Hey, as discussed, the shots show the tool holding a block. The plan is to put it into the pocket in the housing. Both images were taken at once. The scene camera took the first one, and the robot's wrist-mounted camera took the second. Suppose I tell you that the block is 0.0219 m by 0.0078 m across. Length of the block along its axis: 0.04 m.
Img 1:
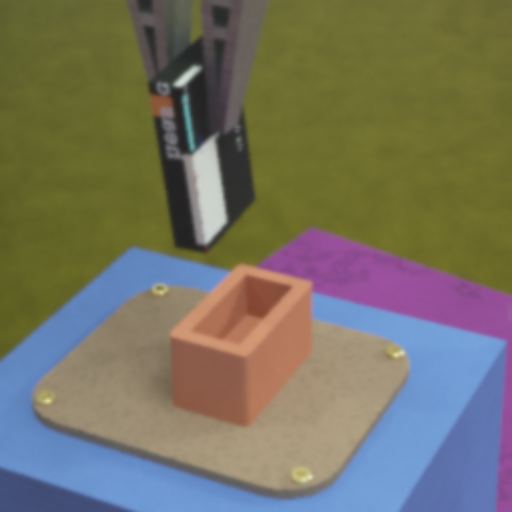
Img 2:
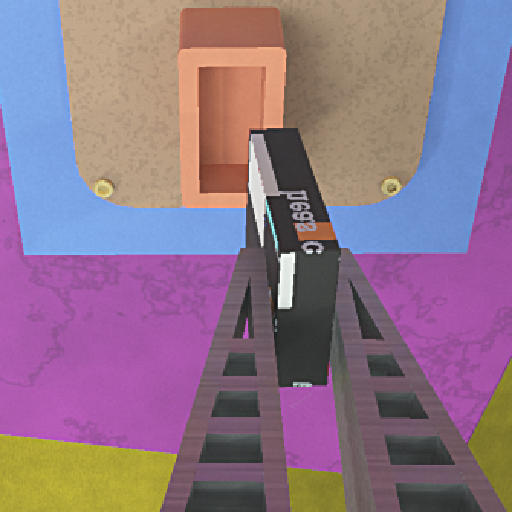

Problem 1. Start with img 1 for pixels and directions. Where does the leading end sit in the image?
(216, 223)
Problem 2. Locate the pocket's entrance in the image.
(243, 308)
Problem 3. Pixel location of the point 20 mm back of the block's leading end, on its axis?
(204, 143)
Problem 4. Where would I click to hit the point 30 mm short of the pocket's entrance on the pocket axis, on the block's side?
(240, 185)
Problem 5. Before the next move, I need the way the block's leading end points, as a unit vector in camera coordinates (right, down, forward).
[0.10, 0.88, 0.47]
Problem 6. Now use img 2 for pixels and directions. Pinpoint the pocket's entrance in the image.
(231, 132)
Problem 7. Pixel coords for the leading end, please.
(270, 189)
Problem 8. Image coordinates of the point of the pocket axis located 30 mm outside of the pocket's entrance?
(235, 225)
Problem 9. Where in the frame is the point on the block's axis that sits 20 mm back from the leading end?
(285, 249)
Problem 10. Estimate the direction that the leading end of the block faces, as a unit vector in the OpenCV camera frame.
[-0.04, -0.56, 0.83]
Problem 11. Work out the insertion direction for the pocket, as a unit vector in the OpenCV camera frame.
[0.01, -0.65, 0.76]
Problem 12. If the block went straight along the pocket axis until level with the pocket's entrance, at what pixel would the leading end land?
(264, 132)
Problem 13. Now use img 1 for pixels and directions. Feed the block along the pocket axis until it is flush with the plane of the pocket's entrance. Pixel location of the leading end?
(218, 301)
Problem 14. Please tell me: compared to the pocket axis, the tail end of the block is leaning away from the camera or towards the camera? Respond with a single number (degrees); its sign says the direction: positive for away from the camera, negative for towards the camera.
-3.7
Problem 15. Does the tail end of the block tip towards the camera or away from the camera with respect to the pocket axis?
Towards
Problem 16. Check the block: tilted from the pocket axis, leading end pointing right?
Yes
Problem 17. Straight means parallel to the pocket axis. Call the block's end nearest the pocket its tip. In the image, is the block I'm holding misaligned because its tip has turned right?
Yes
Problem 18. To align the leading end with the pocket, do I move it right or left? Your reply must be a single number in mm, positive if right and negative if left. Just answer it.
+5
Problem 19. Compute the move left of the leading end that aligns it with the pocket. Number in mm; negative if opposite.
-5
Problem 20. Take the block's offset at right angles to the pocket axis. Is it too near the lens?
No
